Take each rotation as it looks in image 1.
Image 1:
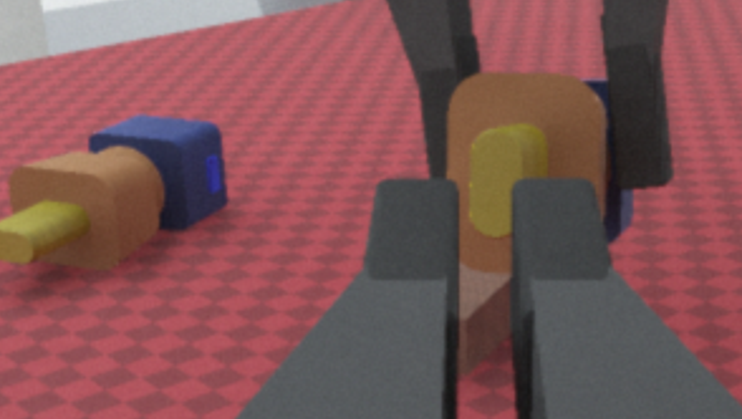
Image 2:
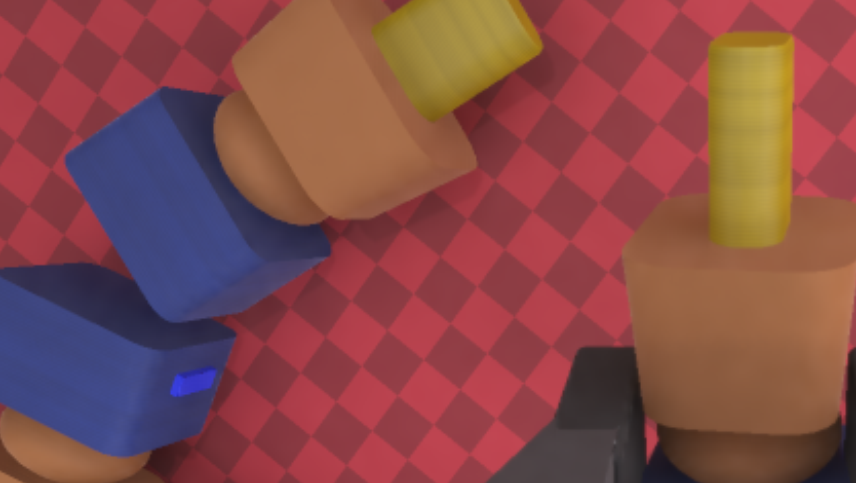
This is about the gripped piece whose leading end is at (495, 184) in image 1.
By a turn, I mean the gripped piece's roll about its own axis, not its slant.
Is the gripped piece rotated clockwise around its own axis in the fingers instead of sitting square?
yes
